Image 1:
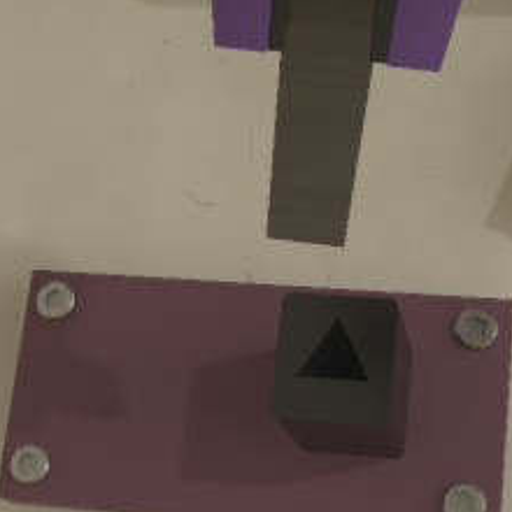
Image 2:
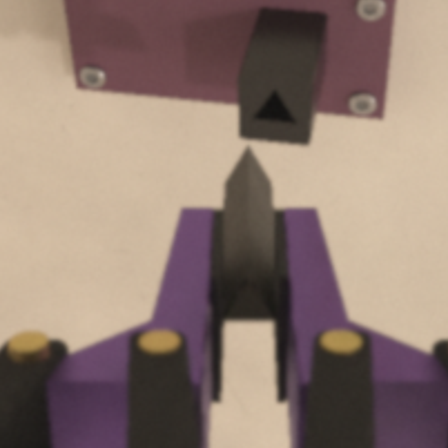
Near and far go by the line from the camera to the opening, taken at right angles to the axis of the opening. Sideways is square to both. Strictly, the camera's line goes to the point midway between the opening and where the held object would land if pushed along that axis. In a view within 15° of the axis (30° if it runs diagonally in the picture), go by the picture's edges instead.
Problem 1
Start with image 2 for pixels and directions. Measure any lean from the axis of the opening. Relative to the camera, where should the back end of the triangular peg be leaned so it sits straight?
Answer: Away from the camera

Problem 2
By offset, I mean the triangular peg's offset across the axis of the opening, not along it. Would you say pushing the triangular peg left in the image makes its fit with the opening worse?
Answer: Yes

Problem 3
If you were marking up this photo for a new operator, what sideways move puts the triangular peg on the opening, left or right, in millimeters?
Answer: Right, 2.1 mm

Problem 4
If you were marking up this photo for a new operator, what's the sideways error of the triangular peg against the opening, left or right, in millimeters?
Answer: Left, 2.1 mm

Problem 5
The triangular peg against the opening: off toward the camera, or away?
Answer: toward the camera

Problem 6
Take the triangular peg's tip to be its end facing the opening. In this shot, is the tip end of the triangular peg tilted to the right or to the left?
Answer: It's tilted to the left.
